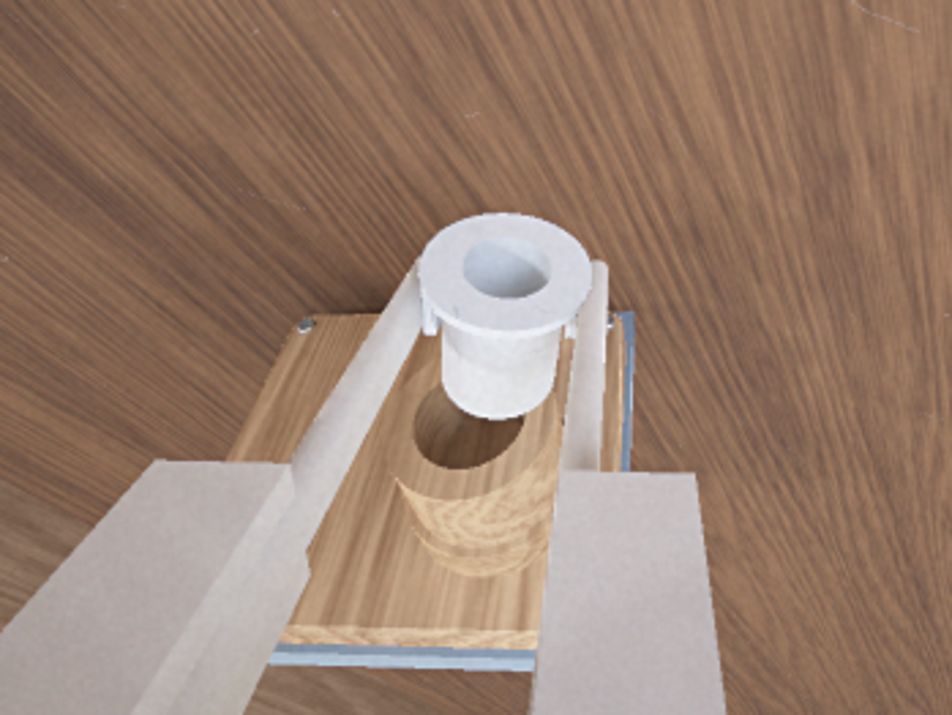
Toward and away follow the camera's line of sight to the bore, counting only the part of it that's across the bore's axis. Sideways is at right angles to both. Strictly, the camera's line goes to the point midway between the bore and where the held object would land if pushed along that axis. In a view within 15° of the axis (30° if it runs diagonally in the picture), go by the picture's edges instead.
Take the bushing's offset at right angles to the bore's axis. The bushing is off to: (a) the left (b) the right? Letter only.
b

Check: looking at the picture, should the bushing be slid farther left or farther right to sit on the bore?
Farther left

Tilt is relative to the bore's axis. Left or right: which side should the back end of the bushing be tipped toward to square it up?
Left

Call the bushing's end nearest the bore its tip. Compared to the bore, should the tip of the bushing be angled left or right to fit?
Right.
